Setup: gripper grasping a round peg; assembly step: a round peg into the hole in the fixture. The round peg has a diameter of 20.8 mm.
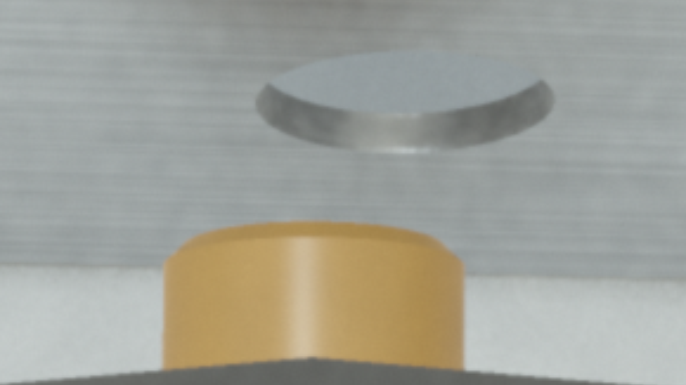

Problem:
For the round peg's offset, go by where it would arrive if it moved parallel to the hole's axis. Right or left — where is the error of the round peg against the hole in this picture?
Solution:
Left
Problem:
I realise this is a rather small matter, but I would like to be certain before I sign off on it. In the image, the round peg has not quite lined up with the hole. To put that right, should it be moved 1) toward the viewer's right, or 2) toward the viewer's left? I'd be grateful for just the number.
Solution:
1
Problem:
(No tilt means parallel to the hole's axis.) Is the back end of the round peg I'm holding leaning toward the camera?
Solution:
No.
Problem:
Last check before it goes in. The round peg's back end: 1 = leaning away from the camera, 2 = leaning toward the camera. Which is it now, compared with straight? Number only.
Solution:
1
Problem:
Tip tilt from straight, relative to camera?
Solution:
4° toward the camera.
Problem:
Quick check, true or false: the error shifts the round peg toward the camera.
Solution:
True
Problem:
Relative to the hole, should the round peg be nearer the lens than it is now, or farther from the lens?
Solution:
Farther
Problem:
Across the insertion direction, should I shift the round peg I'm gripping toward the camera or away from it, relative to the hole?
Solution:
I should shift it away from the camera.
